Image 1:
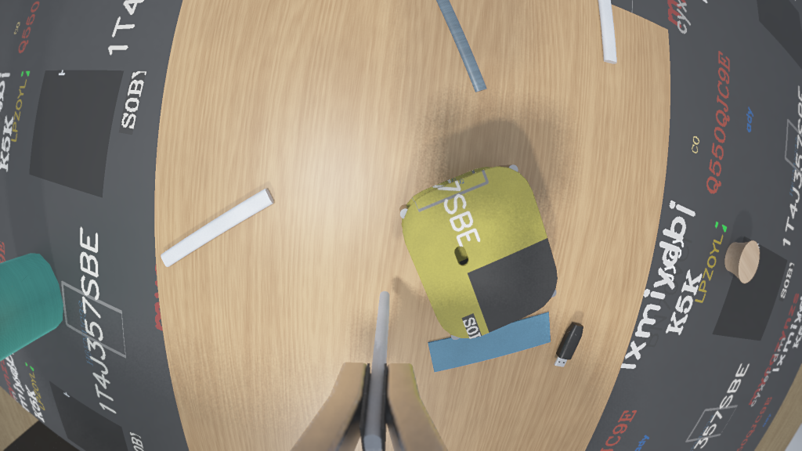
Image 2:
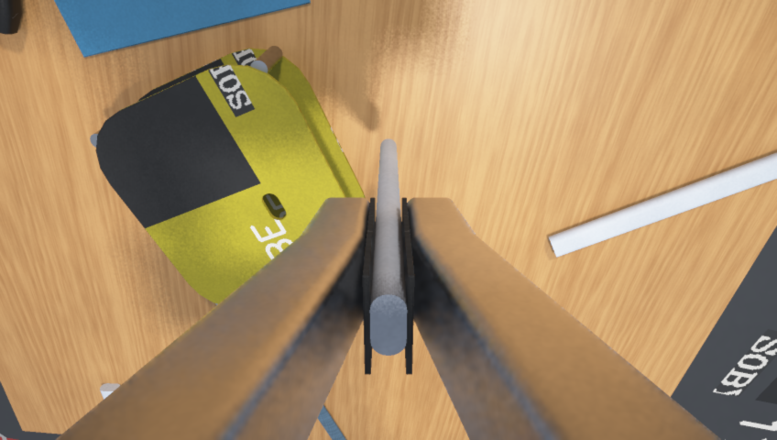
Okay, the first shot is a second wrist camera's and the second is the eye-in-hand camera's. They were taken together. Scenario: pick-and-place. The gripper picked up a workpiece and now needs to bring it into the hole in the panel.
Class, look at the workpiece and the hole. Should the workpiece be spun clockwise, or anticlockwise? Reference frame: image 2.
anticlockwise

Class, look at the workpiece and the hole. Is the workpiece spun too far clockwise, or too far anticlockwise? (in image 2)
clockwise

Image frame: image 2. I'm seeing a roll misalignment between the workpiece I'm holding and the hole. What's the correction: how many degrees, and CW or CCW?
23° CCW

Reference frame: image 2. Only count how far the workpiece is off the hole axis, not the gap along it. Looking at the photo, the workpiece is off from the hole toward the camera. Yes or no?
Yes

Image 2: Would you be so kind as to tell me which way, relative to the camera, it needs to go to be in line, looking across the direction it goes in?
Away from the camera

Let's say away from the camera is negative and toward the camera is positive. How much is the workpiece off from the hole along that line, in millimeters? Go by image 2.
+31 mm

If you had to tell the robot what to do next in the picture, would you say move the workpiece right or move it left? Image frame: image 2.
I'd say move it left.

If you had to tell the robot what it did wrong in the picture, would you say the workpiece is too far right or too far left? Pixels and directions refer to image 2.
I'd say it's too far right.

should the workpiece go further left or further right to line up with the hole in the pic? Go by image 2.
further left

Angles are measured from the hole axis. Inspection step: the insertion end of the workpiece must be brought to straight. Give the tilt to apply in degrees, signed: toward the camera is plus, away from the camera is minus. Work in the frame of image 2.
8°
